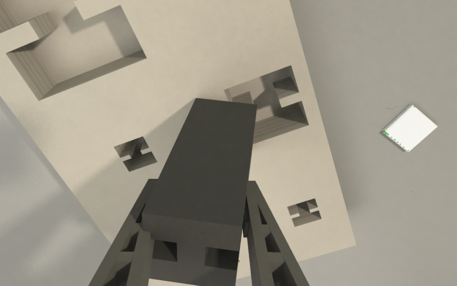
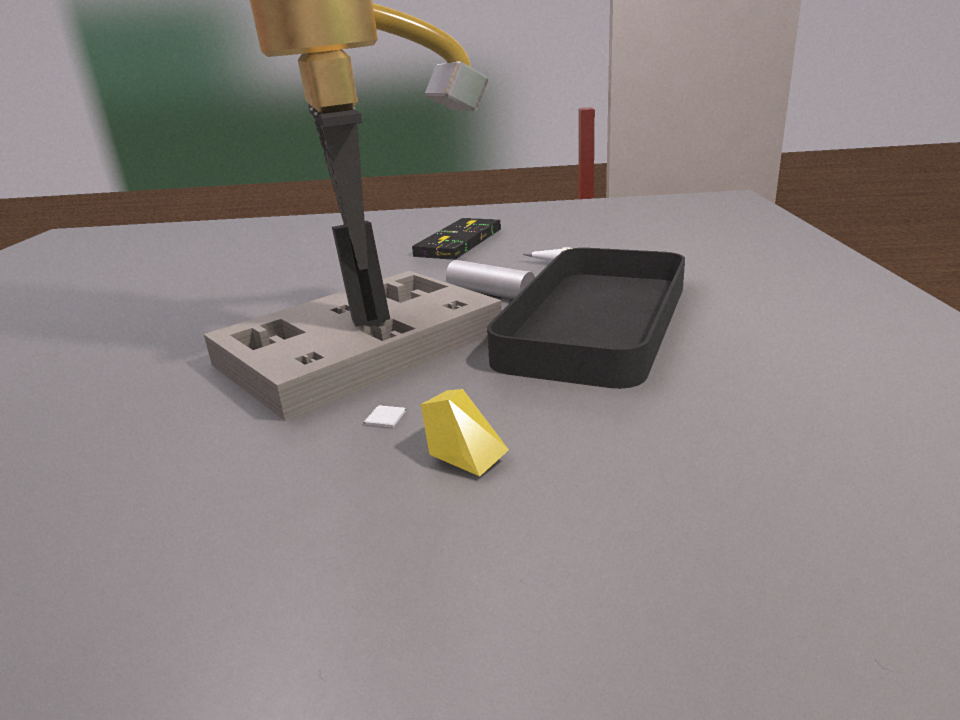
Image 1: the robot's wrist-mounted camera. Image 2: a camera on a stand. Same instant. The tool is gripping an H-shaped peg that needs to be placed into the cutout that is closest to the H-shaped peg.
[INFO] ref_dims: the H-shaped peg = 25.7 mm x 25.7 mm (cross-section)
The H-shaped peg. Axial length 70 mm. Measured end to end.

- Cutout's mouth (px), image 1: [267, 108]
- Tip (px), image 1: [224, 128]
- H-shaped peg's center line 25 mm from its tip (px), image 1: [216, 160]
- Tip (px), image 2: [370, 319]
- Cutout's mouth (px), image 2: [387, 329]
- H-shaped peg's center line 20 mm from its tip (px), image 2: [365, 293]
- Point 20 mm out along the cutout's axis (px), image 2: [384, 303]
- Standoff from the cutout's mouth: 2.7 mm
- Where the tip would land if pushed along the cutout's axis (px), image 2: [371, 323]
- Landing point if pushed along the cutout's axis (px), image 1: [224, 125]
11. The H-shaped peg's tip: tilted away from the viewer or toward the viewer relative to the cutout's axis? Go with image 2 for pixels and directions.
Toward
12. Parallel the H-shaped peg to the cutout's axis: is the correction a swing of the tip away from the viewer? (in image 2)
Yes
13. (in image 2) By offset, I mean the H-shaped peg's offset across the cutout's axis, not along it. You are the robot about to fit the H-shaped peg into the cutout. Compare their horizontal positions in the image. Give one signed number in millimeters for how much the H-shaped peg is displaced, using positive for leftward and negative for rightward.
+11.1 mm
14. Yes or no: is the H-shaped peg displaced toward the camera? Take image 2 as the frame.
No
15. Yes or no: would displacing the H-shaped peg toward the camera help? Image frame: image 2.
Yes
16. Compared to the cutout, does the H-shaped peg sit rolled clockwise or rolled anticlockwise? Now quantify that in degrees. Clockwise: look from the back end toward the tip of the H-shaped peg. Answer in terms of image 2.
24 degrees clockwise
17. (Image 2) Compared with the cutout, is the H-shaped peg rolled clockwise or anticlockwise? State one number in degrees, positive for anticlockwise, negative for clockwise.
-24
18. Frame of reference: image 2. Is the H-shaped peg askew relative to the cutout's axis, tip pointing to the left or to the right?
Right
